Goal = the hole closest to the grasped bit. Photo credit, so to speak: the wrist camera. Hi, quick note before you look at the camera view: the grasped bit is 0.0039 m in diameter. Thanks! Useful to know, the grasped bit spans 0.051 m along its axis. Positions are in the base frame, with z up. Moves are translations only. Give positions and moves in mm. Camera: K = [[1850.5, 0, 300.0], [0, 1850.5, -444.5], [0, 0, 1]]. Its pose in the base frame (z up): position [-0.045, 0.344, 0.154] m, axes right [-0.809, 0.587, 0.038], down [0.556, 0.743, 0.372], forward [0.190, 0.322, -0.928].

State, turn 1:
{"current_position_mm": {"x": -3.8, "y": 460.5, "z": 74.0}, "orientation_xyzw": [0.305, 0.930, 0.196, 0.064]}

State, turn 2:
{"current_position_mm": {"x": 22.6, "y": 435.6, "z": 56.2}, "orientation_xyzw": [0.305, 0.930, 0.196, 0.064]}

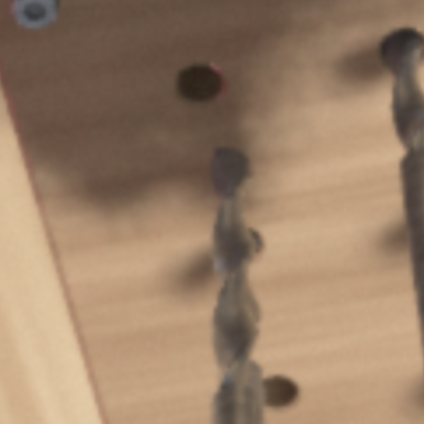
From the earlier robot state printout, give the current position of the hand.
{"x": 22.6, "y": 435.6, "z": 56.2}
